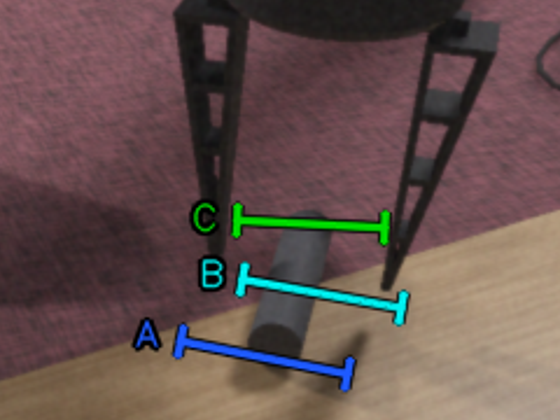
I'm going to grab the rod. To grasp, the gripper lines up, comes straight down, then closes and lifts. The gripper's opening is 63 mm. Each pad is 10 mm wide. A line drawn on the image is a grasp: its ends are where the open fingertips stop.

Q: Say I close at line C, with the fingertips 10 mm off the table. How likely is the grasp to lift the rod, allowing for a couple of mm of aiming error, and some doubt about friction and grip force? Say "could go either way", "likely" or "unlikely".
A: unlikely
